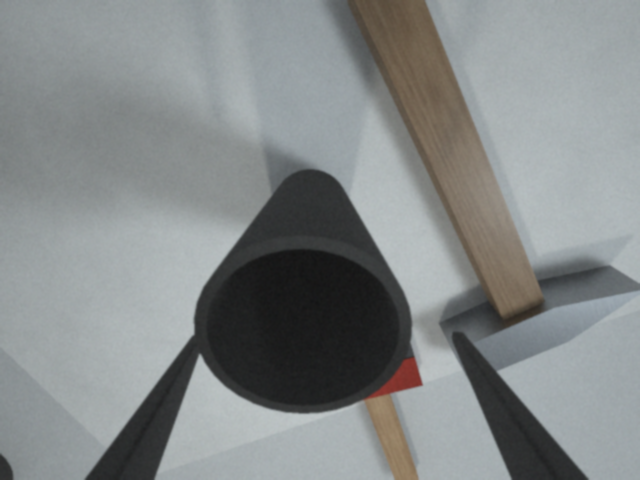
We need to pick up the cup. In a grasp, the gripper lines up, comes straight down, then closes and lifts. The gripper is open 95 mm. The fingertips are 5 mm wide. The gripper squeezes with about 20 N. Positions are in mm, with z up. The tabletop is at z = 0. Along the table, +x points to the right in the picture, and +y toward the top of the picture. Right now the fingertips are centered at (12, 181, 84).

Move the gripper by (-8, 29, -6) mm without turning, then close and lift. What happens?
It's held firmly, and lifts cleanly.
